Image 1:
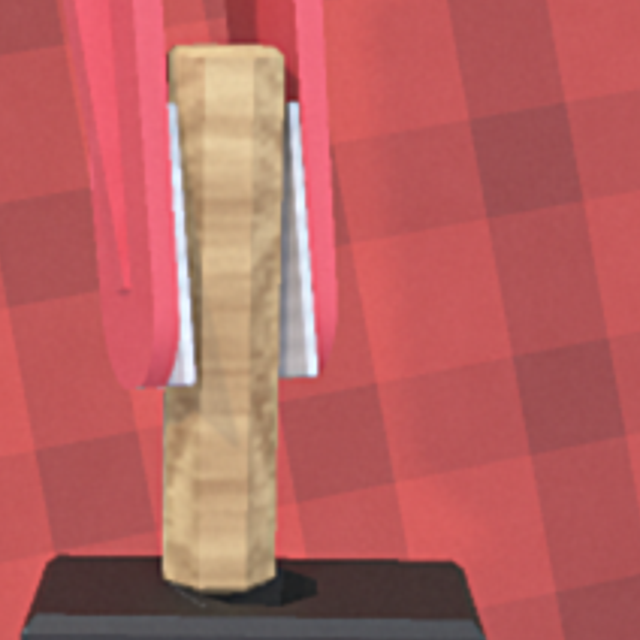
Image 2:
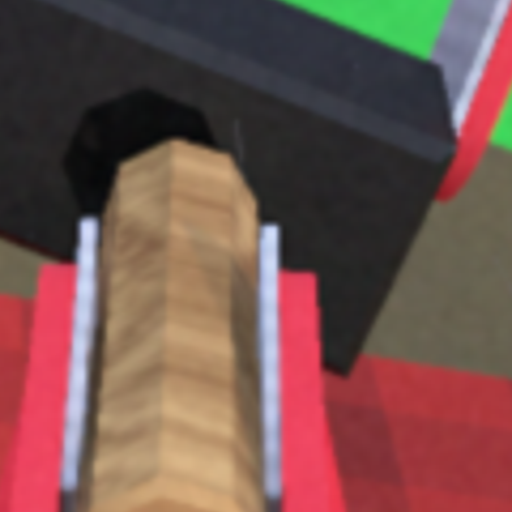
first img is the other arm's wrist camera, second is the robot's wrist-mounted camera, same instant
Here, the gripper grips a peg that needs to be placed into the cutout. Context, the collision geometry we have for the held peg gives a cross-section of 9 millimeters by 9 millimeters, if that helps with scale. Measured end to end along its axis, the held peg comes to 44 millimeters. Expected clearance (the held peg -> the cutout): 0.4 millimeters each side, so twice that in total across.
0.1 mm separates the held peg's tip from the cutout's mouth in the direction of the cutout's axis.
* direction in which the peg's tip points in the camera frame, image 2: [0.00, -0.21, 0.98]
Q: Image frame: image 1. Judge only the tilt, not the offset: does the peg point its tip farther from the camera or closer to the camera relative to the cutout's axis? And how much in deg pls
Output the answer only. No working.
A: 0°
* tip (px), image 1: (218, 577)
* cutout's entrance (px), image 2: (143, 165)
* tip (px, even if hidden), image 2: (180, 207)
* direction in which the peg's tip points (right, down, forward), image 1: [-0.02, 0.98, 0.18]
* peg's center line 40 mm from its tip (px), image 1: (224, 93)
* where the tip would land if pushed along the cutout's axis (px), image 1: (217, 579)
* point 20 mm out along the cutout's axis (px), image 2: (133, 302)
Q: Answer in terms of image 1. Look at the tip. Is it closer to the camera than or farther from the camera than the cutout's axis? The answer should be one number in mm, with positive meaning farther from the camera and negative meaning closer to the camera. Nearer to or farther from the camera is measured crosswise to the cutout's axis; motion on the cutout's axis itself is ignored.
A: 1.7
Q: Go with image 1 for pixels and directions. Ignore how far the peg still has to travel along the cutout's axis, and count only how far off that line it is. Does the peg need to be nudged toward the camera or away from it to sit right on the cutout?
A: Toward it
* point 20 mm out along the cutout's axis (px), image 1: (261, 347)
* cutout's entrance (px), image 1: (257, 586)
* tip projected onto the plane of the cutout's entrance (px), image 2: (180, 206)
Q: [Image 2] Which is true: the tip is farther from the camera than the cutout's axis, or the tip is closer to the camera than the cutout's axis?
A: farther
